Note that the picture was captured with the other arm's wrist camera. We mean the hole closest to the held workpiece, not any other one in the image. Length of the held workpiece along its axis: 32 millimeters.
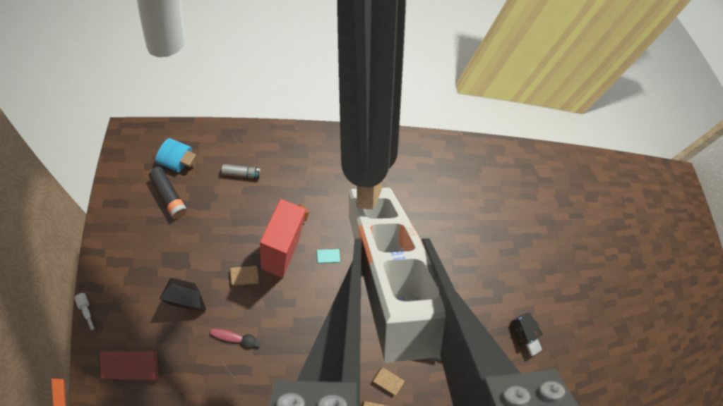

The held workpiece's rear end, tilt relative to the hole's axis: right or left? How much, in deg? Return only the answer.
right, 2°
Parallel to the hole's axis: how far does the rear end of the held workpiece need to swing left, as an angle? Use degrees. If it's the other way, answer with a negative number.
2
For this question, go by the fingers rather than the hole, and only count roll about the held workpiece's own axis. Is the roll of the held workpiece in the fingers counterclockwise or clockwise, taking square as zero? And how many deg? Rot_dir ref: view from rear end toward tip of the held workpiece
0°
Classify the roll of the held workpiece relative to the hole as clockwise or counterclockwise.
clockwise
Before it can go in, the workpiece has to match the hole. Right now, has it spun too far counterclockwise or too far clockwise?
clockwise
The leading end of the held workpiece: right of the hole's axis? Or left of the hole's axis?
left
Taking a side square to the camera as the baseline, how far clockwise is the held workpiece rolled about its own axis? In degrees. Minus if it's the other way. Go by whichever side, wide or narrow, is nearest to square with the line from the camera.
12
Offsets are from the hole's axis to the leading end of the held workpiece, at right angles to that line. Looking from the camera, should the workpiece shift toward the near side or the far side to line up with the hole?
Far side
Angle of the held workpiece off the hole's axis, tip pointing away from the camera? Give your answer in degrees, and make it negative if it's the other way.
7
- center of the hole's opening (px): x=378, y=207
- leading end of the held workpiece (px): x=369, y=200
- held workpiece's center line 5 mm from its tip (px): x=369, y=191
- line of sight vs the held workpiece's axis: 63°
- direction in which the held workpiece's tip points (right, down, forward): [-0.03, 0.89, 0.46]
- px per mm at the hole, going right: 2.0
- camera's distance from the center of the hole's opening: 19.9 cm
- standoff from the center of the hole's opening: 4.7 mm
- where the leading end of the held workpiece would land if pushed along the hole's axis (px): x=369, y=209
